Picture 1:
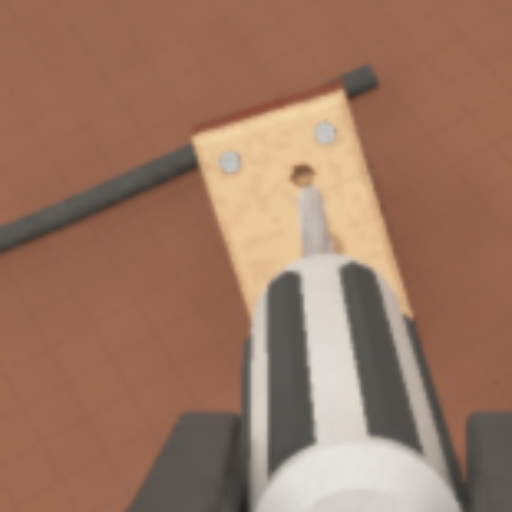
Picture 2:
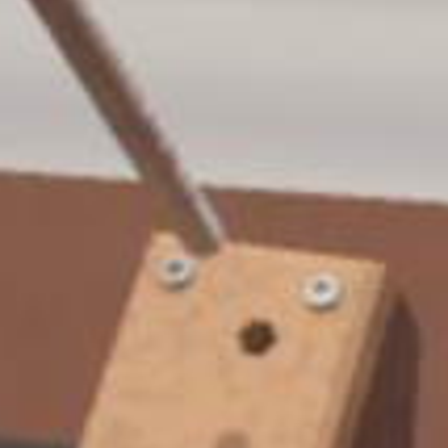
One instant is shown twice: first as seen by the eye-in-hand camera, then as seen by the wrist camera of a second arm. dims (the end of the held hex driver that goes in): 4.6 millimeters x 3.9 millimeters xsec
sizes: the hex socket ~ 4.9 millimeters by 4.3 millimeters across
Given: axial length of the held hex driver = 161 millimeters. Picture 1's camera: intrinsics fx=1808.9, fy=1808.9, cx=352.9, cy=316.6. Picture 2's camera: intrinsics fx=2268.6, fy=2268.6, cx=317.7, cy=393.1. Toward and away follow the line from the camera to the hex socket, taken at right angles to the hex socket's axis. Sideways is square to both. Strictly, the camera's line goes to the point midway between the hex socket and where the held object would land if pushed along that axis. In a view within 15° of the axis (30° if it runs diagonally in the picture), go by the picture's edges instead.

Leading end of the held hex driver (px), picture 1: (310, 198)
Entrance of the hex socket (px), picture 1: (302, 176)
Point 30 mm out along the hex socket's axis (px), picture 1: (306, 208)
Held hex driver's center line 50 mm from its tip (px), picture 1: (319, 264)
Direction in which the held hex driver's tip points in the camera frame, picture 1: [-0.05, -0.26, 0.96]
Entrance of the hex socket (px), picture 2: (256, 338)
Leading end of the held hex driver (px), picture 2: (205, 243)
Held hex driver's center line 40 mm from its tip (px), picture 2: (74, 26)
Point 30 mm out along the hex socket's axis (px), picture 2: (176, 206)
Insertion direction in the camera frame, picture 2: [0.25, 0.43, 0.87]
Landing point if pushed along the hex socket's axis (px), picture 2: (264, 338)
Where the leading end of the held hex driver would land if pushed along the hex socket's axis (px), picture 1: (307, 174)
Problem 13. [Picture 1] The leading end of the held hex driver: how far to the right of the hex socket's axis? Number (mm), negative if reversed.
0.8
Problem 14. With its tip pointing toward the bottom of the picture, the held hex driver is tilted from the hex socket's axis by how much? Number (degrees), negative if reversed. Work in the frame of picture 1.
0.0
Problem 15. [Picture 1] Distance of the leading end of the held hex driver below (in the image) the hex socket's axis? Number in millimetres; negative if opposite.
-0.3
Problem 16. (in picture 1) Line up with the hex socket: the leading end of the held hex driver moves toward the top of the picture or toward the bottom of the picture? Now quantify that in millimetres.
Down, 0.3 mm
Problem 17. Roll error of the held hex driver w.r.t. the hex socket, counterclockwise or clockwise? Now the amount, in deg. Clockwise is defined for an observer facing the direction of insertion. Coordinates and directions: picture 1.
Hard to tell from this view: probably between 25.0° clockwise and 3.0° counterclockwise. A closer look or another angle would help.
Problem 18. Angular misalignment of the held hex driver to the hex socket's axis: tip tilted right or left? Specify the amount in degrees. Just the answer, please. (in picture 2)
0.0°
